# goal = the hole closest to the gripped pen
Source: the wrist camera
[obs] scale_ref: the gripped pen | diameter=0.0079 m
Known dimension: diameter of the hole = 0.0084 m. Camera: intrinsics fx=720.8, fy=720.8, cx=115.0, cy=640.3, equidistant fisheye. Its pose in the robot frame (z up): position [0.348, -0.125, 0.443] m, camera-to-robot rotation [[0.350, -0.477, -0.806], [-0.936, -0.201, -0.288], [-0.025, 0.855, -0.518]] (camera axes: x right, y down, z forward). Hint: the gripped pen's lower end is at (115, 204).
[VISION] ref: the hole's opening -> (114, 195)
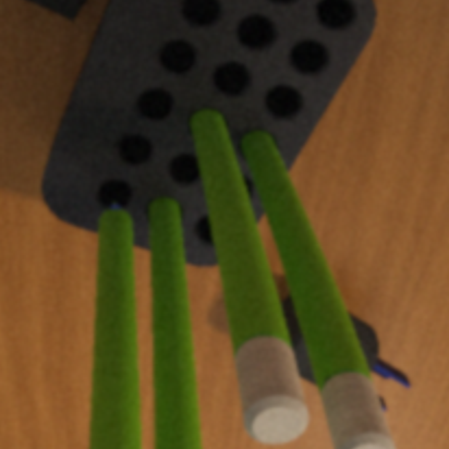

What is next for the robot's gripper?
Swing the gripped pen's rear end 3° farther from the camera, pivoting on its leading end. Shift the gripped pen 1.9 mm closer to the camera. Then push it straight in.
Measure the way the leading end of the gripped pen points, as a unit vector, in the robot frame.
[-0.06, 0.00, -1.00]
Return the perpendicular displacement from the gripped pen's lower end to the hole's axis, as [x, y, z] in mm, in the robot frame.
[1.7, 0.9, 0.0]
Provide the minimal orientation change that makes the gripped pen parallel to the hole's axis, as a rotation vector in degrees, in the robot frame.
[0, -3, 0]
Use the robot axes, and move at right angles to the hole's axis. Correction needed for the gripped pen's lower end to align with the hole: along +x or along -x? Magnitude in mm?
1.7 mm +x
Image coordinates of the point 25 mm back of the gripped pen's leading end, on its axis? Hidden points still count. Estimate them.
(115, 242)
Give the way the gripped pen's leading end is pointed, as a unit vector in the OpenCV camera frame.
[0.00, -0.83, 0.56]
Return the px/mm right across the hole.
4.0
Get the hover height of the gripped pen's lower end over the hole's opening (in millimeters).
1.4
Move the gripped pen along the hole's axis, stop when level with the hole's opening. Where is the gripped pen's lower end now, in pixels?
(115, 202)
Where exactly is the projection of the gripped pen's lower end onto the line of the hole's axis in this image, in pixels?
(114, 197)
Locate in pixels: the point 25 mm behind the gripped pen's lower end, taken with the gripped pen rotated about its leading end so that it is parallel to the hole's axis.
(112, 247)
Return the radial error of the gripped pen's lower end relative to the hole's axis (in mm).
1.9
